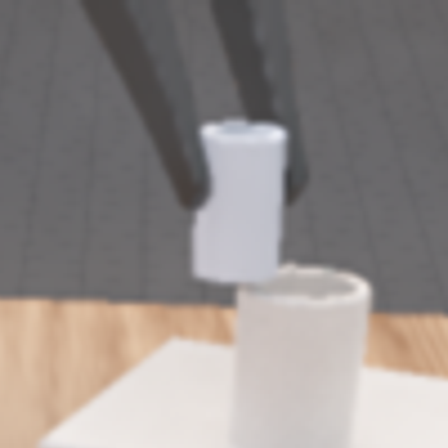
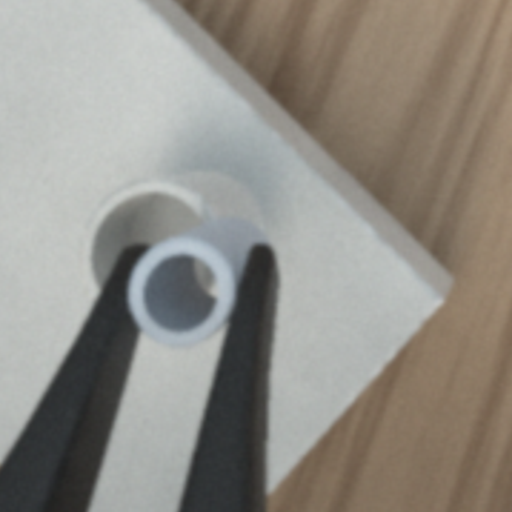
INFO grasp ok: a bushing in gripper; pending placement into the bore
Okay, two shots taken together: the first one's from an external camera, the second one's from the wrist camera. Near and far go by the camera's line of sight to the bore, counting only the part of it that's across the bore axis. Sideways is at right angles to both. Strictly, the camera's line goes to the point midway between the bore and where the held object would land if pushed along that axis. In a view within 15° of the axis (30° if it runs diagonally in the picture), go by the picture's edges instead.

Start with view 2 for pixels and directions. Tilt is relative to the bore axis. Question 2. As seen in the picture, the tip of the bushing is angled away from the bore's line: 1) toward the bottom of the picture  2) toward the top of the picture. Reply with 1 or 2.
2
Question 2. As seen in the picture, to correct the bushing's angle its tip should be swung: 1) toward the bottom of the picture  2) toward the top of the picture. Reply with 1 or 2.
1
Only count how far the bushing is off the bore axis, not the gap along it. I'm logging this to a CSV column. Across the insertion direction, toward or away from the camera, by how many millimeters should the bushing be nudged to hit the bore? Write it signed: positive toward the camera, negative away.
-8.2
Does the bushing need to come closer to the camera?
No.
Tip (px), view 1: (235, 272)
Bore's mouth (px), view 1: (305, 284)
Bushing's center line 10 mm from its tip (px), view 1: (239, 188)
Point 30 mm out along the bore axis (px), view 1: (328, 28)
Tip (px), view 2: (227, 264)
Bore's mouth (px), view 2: (149, 252)
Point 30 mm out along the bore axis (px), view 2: (29, 291)
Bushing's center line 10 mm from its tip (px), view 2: (200, 280)
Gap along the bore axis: 1.6 mm
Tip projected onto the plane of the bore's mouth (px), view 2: (231, 262)
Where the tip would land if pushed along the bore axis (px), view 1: (234, 286)
